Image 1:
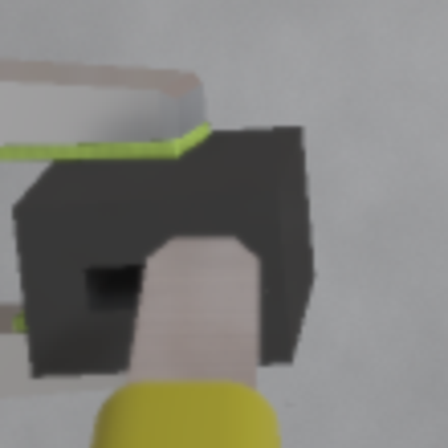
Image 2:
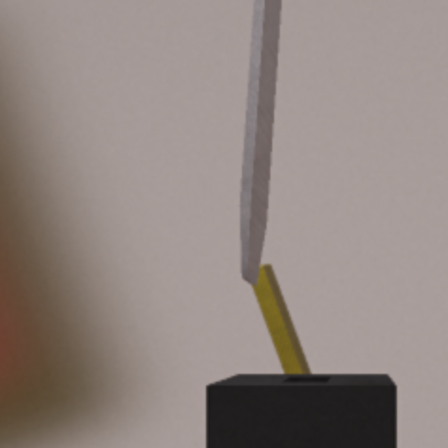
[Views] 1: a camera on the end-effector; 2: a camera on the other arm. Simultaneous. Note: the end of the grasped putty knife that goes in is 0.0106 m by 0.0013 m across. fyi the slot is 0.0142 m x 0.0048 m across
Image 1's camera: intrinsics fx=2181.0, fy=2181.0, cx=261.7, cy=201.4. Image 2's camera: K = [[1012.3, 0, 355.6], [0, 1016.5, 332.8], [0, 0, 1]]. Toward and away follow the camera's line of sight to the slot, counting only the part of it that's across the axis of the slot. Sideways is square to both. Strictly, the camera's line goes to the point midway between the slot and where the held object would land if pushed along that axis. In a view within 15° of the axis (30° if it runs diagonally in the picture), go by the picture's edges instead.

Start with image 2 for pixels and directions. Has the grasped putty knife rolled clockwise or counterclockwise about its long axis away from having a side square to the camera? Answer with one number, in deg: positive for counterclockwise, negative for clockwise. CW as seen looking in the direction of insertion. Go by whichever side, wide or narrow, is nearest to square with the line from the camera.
-12
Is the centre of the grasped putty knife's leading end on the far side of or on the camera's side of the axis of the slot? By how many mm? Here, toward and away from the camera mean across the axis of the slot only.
Far side, 8.2 mm
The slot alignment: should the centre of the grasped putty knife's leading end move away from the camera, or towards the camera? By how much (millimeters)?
Towards, 8.2 mm
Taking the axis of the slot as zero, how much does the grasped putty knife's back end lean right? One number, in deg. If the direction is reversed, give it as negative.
+4
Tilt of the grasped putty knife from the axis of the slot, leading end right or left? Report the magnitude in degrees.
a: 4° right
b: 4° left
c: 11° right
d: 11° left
b
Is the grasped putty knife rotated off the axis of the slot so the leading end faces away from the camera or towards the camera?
Towards
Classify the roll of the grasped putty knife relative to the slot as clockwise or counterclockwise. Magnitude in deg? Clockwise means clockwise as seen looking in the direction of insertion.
Clockwise, 5°
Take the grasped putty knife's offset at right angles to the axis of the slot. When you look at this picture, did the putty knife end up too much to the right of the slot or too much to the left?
left
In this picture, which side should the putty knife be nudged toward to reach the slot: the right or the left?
It should be nudged toward the right.
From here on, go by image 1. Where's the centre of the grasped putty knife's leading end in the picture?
(204, 240)
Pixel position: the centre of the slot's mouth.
(152, 286)
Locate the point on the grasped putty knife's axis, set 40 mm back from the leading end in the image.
(192, 387)
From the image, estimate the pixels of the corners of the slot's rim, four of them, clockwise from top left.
(84, 268), (216, 260), (220, 304), (88, 312)
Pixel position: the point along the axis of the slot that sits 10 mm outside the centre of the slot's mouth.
(138, 313)
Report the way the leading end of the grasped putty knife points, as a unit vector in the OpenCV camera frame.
[0.00, -0.28, 0.96]
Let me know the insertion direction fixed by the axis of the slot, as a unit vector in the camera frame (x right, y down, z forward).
[0.09, -0.23, 0.97]
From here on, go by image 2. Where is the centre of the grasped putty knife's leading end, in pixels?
(249, 281)
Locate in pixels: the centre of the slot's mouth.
(307, 379)
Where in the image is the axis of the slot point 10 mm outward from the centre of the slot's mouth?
(307, 289)
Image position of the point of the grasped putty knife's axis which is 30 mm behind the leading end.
(265, 38)
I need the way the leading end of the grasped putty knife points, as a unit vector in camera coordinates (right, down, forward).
[-0.06, 0.99, -0.09]
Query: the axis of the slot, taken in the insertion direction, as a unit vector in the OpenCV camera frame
[0.00, 1.00, 0.00]
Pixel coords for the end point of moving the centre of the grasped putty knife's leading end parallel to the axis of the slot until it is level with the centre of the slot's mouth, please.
(249, 376)
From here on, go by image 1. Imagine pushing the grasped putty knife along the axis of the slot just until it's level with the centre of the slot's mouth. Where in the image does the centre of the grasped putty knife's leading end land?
(217, 213)
